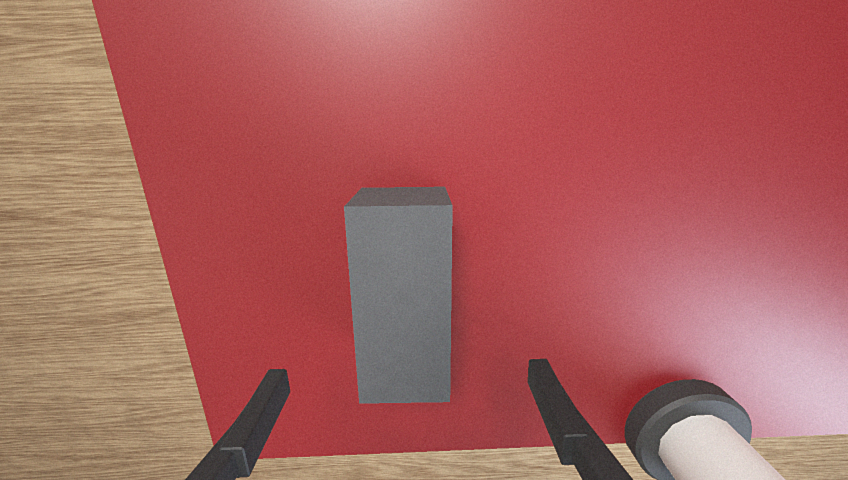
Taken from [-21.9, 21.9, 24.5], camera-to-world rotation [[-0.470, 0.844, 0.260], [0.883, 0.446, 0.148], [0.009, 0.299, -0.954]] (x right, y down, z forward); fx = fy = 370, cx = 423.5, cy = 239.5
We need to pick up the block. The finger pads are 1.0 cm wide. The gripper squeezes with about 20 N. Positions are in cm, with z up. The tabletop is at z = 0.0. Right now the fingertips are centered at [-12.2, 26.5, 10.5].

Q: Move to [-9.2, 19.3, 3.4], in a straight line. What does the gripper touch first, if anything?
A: The block

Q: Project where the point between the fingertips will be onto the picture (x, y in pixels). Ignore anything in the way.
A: [288, 292]

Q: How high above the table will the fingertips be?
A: 3.4 cm
